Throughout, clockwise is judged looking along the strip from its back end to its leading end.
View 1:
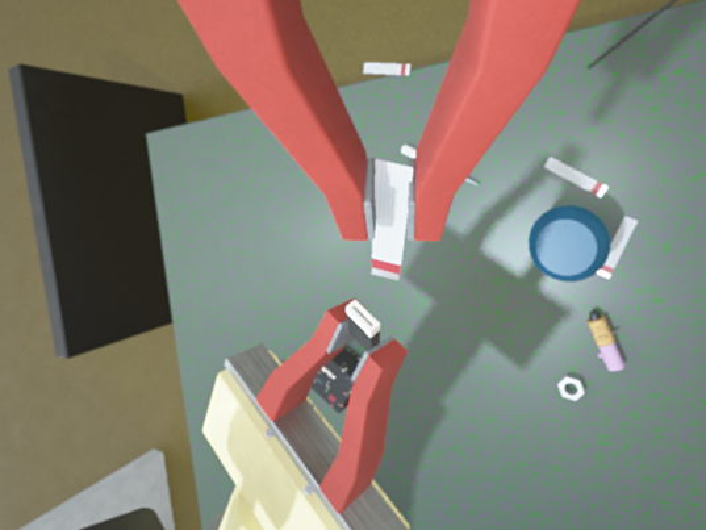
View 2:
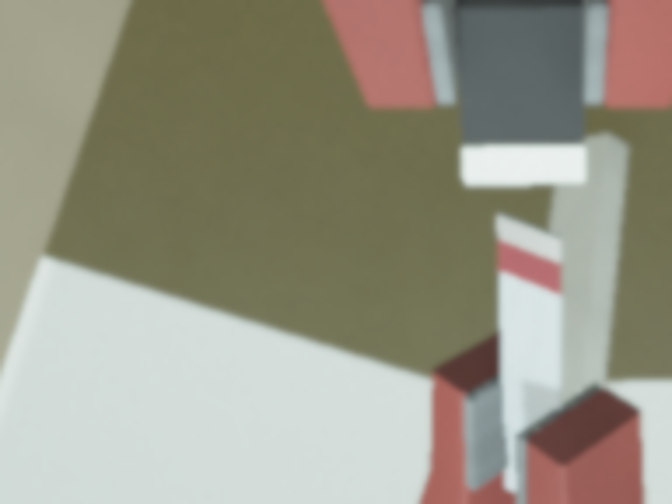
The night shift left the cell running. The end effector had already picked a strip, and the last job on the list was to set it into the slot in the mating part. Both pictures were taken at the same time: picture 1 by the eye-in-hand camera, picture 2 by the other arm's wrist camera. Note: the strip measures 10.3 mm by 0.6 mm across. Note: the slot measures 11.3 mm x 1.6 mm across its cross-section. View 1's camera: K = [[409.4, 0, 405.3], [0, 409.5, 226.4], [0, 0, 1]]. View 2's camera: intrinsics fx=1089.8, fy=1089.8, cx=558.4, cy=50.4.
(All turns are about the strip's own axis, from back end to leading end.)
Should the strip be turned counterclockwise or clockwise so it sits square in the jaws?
counterclockwise

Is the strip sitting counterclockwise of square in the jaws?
no

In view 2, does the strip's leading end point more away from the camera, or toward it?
toward

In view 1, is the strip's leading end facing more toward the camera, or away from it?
away
